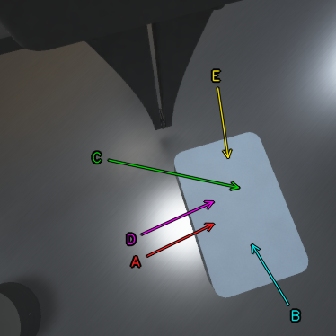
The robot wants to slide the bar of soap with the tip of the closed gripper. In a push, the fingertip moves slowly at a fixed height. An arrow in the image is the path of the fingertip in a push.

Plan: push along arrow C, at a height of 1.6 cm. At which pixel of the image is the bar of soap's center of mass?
(233, 210)

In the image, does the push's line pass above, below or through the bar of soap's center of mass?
Above it

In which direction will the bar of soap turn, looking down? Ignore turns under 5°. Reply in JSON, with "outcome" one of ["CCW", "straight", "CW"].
{"outcome": "CW"}
